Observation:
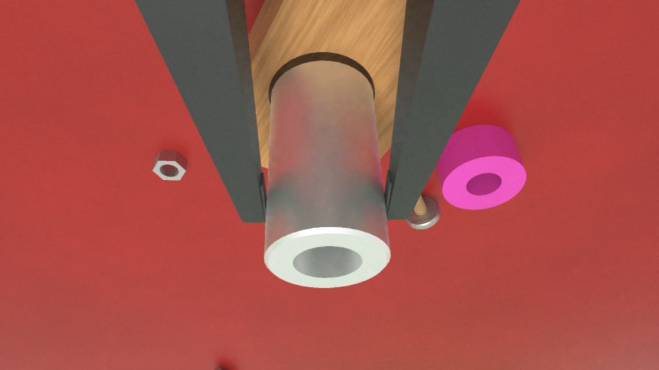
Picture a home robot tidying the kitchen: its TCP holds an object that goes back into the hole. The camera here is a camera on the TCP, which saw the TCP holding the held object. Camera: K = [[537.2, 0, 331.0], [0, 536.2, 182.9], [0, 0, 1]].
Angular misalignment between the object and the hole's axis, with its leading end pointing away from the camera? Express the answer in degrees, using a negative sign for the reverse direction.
-5

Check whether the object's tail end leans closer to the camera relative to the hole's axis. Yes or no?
No

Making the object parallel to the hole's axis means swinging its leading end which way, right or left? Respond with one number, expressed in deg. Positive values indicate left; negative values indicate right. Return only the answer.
0

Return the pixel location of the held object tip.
(322, 99)

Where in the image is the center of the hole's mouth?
(321, 96)

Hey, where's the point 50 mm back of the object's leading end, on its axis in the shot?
(326, 224)

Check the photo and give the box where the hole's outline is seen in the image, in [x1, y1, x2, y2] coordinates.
[268, 52, 374, 134]

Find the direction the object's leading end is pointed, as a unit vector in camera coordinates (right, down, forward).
[-0.03, -0.82, 0.58]

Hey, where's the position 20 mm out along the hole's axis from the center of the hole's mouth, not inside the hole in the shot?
(323, 136)

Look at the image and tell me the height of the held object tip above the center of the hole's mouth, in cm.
0.33 cm

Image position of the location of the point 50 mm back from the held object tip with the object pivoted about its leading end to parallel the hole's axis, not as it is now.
(326, 215)

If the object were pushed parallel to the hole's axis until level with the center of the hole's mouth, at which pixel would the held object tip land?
(322, 93)
